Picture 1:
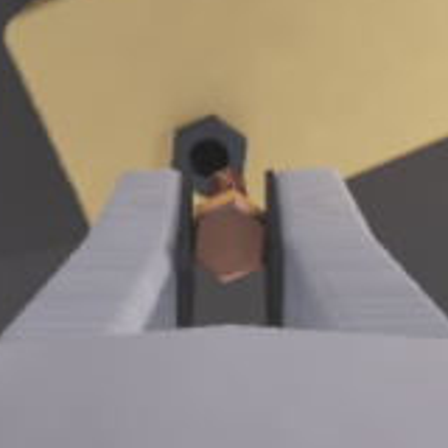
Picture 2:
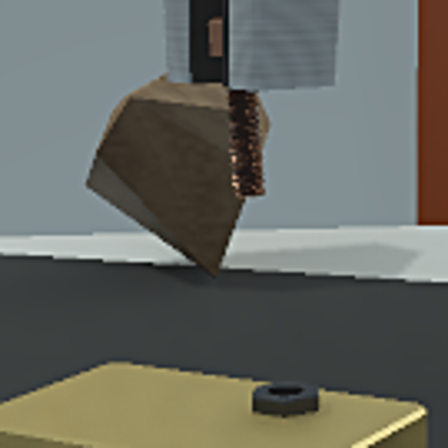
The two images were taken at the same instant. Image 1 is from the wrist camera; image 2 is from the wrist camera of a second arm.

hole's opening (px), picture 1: (208, 158)
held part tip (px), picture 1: (226, 189)
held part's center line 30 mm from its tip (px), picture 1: (229, 240)
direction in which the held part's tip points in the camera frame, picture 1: [0.02, -0.17, 0.99]
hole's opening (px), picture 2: (285, 390)
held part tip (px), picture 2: (250, 194)
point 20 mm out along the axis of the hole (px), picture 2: (282, 287)
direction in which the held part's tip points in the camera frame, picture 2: [0.09, 0.90, 0.42]
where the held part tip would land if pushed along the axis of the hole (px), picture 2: (257, 392)
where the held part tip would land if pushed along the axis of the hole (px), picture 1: (225, 131)
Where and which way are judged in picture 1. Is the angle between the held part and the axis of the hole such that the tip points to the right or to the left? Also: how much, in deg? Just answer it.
0°
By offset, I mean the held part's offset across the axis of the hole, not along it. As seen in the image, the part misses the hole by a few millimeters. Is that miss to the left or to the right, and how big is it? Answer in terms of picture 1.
To the right, 2.9 mm
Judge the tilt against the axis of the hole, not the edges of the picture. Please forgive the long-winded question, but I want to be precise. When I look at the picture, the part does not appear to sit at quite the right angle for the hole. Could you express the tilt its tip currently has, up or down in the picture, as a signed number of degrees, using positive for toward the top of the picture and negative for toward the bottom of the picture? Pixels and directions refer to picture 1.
-3°
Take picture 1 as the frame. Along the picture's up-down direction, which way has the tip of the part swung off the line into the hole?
Downward
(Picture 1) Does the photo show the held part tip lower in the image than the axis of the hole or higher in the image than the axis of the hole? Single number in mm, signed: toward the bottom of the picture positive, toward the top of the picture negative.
-4.7
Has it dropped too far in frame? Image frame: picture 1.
No
